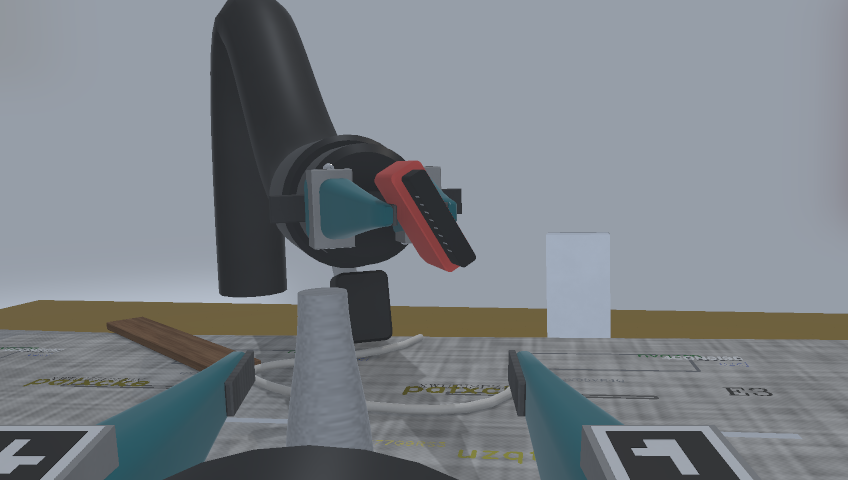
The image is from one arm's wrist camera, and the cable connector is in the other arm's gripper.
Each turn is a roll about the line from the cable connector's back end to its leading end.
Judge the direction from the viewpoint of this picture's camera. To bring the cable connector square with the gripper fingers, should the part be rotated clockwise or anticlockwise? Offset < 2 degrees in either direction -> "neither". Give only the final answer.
clockwise

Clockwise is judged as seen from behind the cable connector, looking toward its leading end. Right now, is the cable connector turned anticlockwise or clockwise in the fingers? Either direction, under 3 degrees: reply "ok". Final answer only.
clockwise
